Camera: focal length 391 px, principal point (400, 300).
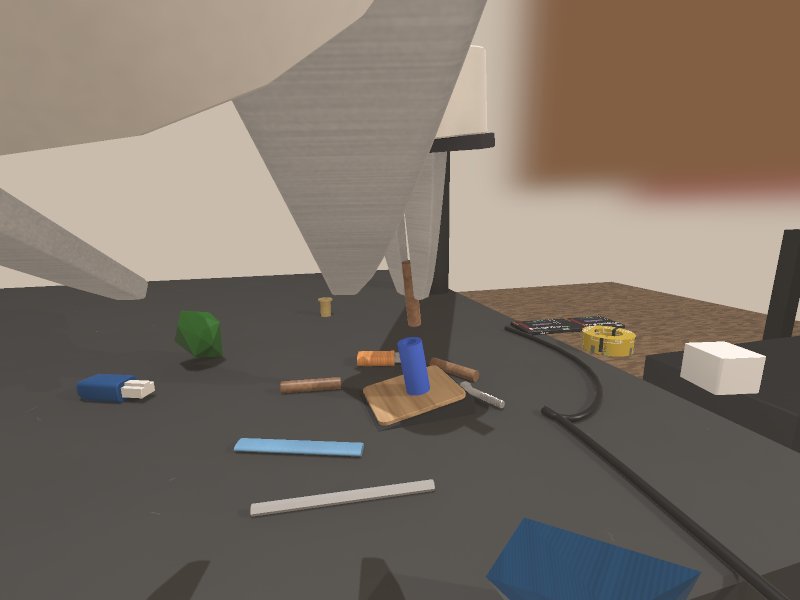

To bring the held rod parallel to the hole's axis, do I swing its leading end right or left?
right
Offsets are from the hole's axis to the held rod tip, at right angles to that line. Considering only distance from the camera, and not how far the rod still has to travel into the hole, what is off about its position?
It is too far from the camera
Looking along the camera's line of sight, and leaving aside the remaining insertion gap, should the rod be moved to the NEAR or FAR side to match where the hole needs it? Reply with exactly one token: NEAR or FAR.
NEAR
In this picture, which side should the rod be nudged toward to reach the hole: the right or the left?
It should be nudged toward the left.
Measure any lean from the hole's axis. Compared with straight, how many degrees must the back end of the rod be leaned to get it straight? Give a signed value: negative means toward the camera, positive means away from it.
+7°
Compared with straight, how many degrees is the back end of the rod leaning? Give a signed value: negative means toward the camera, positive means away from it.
-7°
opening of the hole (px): (409, 341)
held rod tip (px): (414, 323)
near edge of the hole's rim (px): (409, 344)
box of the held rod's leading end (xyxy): [408, 321, 421, 326]
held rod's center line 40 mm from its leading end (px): (408, 263)
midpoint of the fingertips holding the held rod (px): (412, 295)
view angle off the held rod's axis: 64 degrees
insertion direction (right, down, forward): [0.18, 0.95, 0.27]
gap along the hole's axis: 9.7 mm
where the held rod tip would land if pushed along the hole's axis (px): (417, 337)
